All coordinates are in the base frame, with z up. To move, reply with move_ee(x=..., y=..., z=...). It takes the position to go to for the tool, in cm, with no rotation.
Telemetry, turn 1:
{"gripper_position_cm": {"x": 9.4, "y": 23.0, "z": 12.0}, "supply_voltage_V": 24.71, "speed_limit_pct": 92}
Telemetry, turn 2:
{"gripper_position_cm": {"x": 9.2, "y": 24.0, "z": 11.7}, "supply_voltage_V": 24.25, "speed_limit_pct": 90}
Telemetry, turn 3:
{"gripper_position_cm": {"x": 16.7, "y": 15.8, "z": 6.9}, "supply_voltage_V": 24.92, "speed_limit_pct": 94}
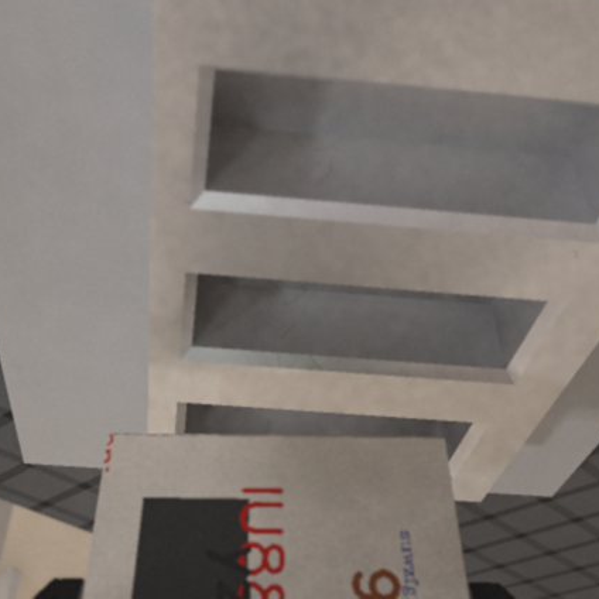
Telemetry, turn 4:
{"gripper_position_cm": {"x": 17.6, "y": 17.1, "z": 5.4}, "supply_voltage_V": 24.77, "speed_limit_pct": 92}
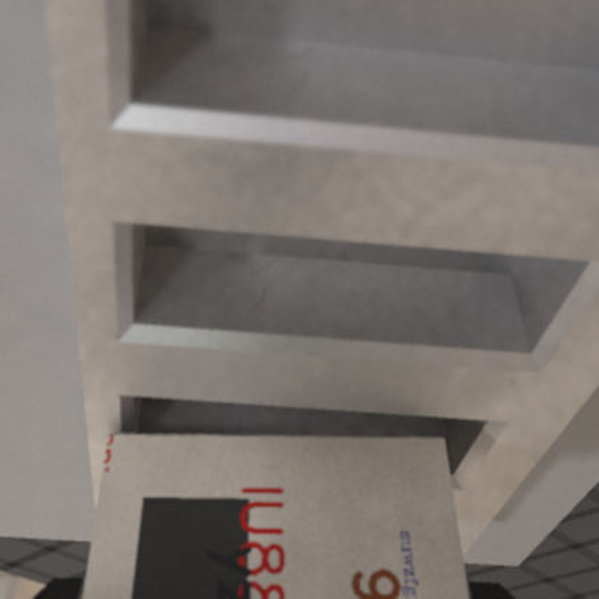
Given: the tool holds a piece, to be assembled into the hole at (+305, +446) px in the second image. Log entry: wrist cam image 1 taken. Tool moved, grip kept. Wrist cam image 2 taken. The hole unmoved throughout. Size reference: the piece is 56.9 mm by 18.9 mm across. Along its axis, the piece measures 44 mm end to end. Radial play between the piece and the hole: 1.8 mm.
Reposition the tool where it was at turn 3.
move_ee(x=16.7, y=15.8, z=6.9)
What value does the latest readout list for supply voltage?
24.77 V
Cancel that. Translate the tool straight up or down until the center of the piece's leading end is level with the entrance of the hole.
move_ee(x=17.6, y=17.1, z=5.4)
